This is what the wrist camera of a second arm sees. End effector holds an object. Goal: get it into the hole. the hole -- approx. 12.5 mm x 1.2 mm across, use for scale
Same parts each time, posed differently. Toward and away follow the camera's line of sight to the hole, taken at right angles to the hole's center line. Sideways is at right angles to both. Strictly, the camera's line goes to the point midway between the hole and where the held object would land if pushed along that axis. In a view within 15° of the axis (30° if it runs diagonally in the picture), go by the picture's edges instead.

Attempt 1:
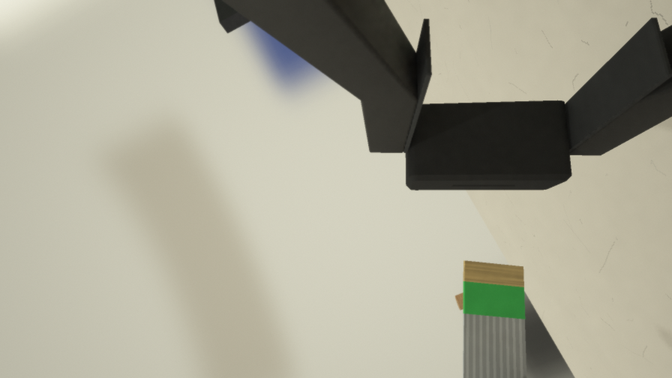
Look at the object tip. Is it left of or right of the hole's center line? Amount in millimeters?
1 mm right
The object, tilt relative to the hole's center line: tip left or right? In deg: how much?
2° right
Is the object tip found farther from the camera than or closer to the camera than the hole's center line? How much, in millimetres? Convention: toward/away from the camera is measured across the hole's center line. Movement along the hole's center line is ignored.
1 mm closer
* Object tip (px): (493, 263)
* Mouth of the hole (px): (484, 185)
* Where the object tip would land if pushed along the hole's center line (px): (489, 184)

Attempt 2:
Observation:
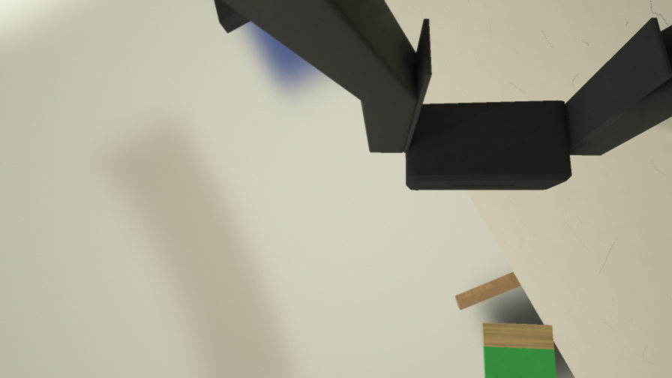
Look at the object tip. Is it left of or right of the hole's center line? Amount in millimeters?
4 mm right
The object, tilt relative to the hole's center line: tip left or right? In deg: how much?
0°
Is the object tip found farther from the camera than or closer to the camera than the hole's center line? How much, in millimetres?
5 mm closer
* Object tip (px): (516, 324)
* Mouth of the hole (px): (484, 185)
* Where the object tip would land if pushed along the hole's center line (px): (507, 180)

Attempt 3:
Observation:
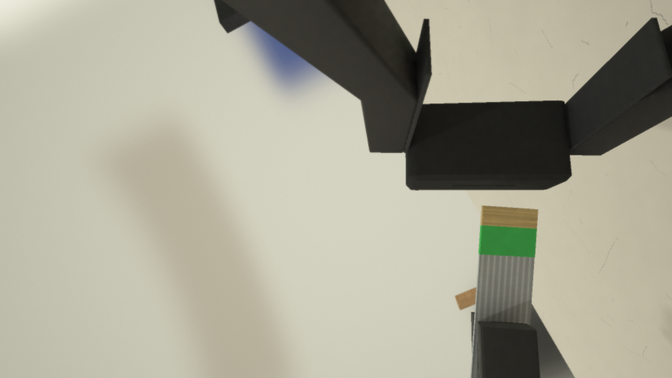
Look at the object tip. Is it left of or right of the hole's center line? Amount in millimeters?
5 mm right
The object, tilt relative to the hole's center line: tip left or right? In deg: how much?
7° right
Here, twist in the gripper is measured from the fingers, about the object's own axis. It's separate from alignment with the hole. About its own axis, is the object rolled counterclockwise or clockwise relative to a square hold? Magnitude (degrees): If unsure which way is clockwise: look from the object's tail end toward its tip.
21° clockwise
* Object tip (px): (510, 207)
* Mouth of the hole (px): (484, 185)
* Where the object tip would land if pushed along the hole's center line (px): (508, 185)
